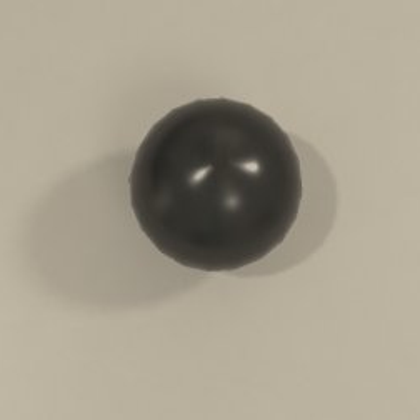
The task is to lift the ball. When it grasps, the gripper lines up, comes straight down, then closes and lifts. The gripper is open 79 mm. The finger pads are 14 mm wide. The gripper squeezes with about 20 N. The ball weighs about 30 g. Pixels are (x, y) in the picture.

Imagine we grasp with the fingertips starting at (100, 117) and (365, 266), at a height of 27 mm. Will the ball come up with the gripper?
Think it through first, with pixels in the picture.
Way in: clear.
The fingers overlap it by 19 mm from their tips.
Width at the pads: 43 mm
Once gripped, the pads press on it about 10° from head-on.
Weight: about 30 g
Center of mass: (215, 186), 0 mm horizontally from the middle of where it's gripped
The pads can hold that.
Answer: Yes
